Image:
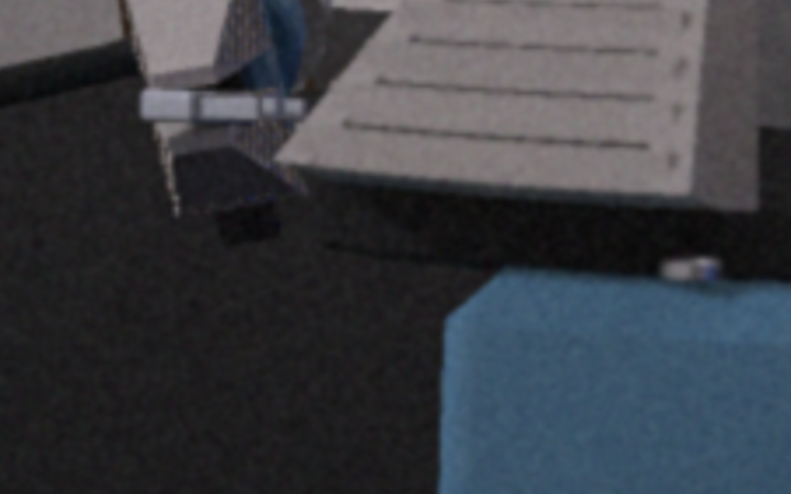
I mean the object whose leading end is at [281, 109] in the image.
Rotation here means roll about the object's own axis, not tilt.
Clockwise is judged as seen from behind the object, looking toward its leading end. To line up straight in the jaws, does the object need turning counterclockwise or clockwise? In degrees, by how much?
clockwise, 16°
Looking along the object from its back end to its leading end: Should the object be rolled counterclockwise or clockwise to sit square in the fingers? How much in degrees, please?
clockwise, 16°
